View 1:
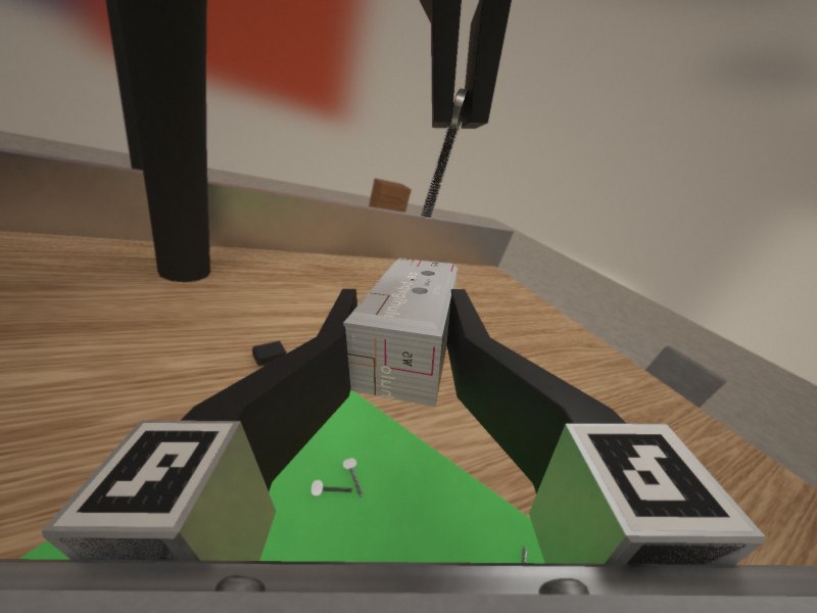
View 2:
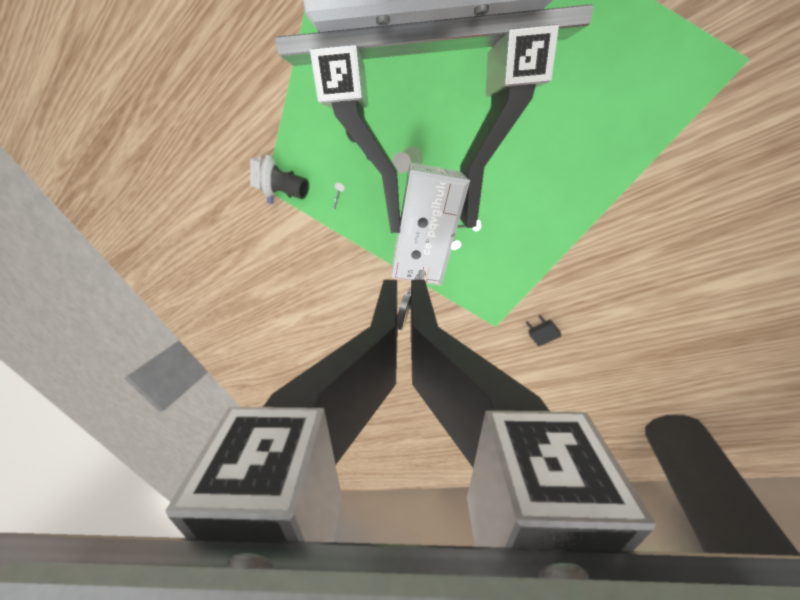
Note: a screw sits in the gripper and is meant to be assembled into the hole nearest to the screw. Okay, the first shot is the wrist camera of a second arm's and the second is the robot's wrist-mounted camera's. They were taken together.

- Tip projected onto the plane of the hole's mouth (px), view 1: (422, 273)
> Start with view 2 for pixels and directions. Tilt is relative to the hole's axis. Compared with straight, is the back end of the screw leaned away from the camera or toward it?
Toward the camera
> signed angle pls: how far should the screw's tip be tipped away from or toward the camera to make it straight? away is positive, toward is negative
-3°
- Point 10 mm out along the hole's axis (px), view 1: (429, 246)
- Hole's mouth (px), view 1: (427, 273)
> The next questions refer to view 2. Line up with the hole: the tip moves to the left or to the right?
Left
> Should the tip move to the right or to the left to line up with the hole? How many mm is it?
2 mm left
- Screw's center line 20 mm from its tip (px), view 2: (411, 295)
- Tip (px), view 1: (425, 216)
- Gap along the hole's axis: 20 mm
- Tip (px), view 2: (422, 273)
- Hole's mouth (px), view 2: (416, 254)
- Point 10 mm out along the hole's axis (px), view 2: (416, 263)
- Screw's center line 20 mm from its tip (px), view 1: (445, 153)
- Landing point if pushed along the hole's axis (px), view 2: (419, 254)
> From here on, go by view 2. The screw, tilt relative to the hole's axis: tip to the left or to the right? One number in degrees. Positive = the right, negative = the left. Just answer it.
14
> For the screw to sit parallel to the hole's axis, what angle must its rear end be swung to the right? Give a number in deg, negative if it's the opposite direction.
14
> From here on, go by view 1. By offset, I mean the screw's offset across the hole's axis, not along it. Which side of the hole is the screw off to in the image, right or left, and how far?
Left, 2 mm
